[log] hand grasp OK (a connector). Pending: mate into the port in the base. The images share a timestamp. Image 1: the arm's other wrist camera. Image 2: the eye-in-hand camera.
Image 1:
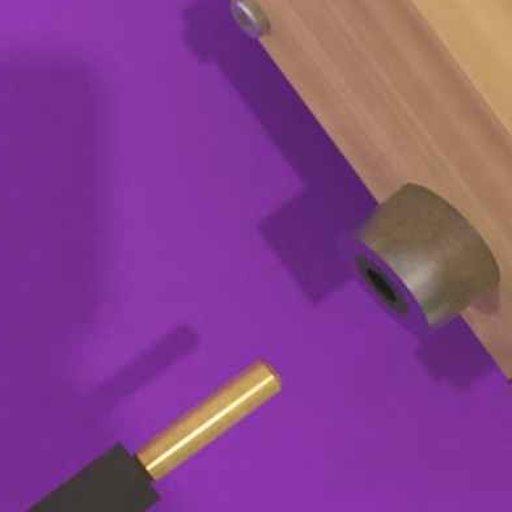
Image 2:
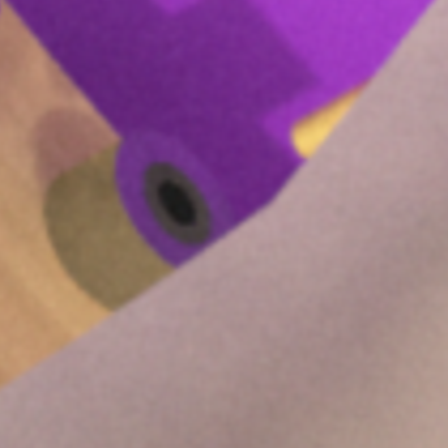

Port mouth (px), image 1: (381, 284)
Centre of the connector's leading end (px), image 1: (273, 372)
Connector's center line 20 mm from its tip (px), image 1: (125, 480)
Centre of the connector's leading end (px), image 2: (303, 144)
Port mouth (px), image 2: (177, 203)
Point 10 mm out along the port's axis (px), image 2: (259, 157)
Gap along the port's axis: 15.8 mm
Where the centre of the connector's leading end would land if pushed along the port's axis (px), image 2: (169, 219)
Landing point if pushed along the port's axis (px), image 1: (390, 286)
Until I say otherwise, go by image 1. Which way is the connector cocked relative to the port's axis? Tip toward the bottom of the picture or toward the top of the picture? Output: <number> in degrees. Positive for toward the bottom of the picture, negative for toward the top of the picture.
0
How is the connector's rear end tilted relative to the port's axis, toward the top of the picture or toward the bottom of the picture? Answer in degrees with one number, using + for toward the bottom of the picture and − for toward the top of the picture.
0
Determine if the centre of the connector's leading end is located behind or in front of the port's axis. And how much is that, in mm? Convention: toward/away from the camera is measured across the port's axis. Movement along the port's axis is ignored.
In front, 2.4 mm
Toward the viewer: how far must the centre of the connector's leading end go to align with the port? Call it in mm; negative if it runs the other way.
-2.4
